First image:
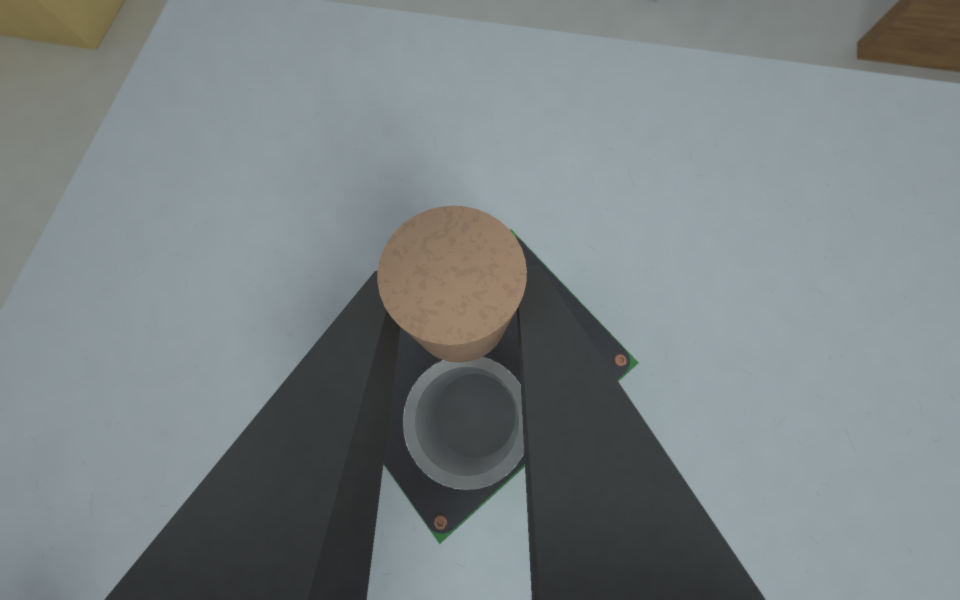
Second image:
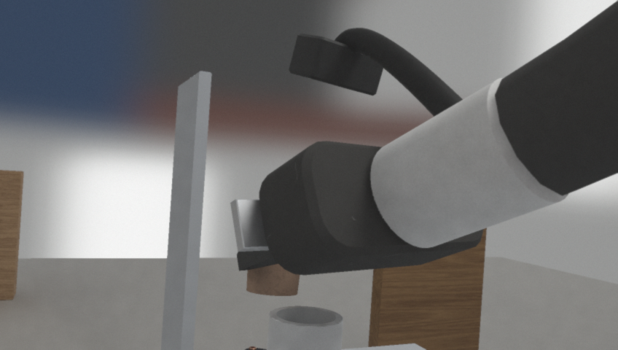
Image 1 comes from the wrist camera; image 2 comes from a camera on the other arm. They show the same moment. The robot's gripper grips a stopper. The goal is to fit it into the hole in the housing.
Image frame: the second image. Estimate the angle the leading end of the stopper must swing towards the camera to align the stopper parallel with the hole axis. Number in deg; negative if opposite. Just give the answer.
-5

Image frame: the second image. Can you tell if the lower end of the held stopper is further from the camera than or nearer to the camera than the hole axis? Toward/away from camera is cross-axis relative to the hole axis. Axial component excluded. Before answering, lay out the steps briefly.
Leading end at (272, 291), hole at (306, 315)
Gap along the axis ≈ 6.2 mm
Pushed straight in, it lands at (271, 302)
Its miss has a component of 11.2 px further from the camera
Scale that way ≈ 0.43 px/mm
Offset = 11.2 / 0.43 = 26.0 mm
So: further

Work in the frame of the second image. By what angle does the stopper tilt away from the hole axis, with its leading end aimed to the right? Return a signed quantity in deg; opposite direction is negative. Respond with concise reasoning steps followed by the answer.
Leading end at (272, 291)
10 mm back along its center line: (273, 275)
If it were straight, that would be at (273, 275)
The difference has a component of 0.3 px to the right
At about 1.63 px/mm, that's 0.3 / 1.63 = 0.2 mm
Its tail end leans asin(0.2 / 10) = 1° that way, so its leading end points to the left
So: -1
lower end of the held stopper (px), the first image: (459, 315)
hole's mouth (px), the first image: (466, 419)
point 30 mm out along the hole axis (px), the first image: (455, 425)
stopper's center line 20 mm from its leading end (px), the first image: (456, 296)
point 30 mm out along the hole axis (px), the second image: (309, 262)
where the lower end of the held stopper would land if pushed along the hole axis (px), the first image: (461, 318)

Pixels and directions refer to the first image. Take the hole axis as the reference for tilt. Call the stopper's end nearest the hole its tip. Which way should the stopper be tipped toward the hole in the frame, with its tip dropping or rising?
rising

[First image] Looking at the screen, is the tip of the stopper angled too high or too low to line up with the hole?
Too low
